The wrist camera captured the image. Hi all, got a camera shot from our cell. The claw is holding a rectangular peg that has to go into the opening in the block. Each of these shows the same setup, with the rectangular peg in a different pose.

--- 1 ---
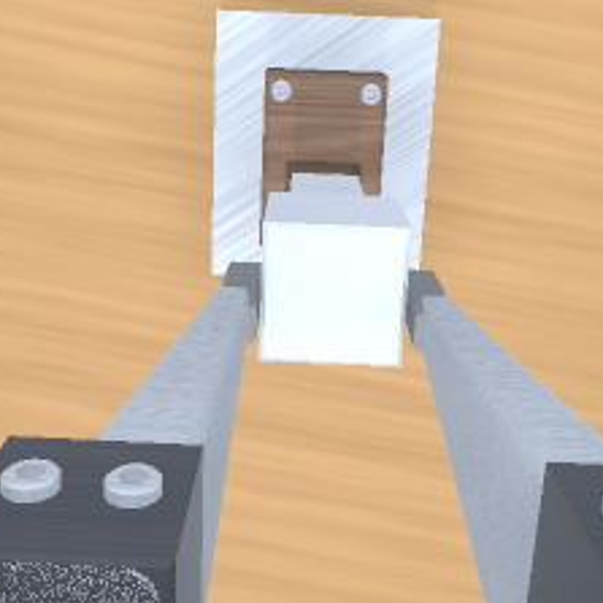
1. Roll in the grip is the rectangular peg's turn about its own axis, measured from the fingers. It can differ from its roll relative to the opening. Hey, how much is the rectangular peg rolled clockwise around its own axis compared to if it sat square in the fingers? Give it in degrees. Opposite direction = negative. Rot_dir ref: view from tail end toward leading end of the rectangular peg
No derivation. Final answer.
0

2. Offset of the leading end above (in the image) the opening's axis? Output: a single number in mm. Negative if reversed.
0.0

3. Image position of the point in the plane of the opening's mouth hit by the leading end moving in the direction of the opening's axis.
(323,187)

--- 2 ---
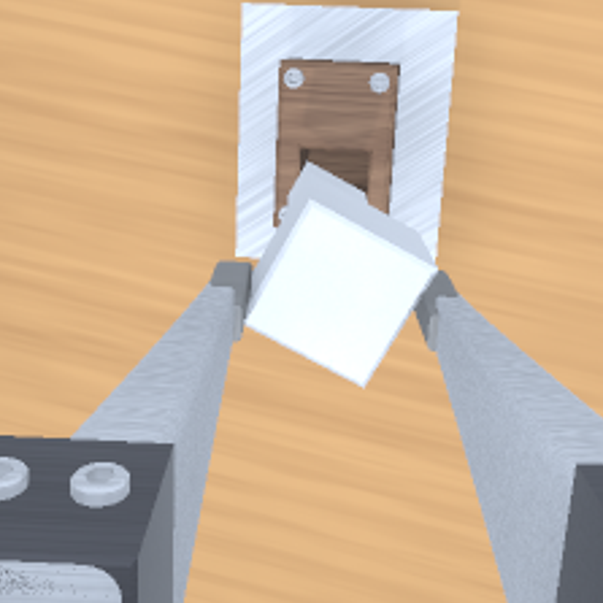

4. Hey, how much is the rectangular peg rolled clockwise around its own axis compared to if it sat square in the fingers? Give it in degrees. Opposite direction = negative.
27

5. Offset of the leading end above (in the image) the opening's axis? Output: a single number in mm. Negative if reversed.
-3.2

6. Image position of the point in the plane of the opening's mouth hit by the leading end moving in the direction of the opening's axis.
(333,182)
